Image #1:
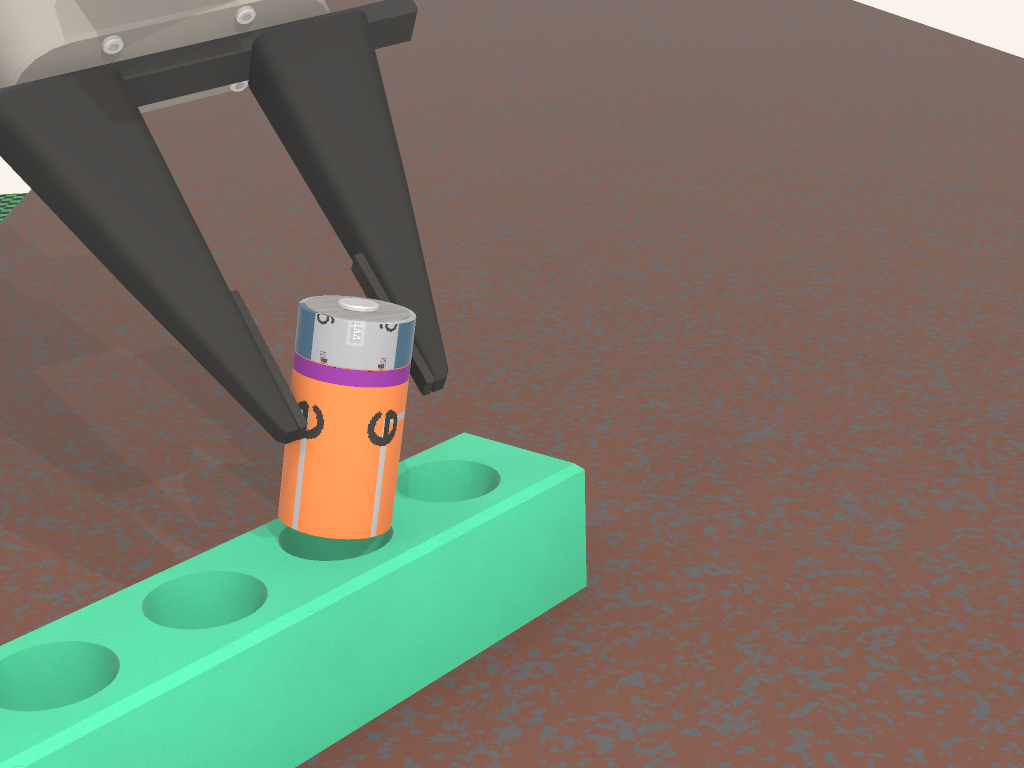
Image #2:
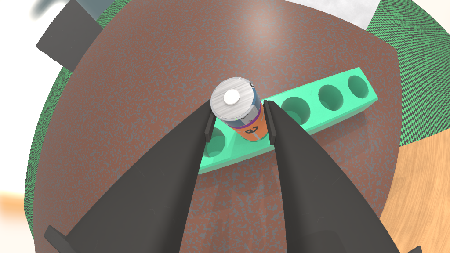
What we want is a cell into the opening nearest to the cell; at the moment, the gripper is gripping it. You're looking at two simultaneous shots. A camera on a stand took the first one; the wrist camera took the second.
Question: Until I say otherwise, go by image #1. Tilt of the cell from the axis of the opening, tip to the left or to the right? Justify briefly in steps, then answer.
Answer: Tip at [334, 520]
50 mm back along its center line: [358, 308]
If it were straight, that would be at [318, 311]
The difference has a component of 39.6 px to the right
At about 4.58 px/mm, that's 39.6 / 4.58 = 8.6 mm
Its tail end leans asin(8.6 / 50) = 10° that way, so its tip points to the left
So: Left

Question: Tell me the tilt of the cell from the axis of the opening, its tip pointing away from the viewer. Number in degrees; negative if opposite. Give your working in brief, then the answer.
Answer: If it were straight, the cell would be seen about 66° from end-on
It's seen about 70° from end-on
Its tail end leans 70 - 66 = 4° away from the viewer, so its tip points toward the viewer
So: -4
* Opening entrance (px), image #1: [335, 535]
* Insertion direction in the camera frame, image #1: [0.03, 0.94, 0.34]
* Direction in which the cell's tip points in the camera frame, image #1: [-0.13, 0.96, 0.25]
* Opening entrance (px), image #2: [253, 126]
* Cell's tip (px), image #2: [253, 124]
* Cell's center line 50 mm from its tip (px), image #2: [231, 97]
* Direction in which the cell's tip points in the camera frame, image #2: [0.38, 0.28, 0.88]
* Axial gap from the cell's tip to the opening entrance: 3.8 mm
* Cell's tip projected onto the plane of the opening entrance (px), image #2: [253, 126]
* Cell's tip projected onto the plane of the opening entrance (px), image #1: [336, 535]

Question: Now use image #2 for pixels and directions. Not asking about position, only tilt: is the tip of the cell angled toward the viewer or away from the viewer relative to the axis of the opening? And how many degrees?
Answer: Toward, 1 degree
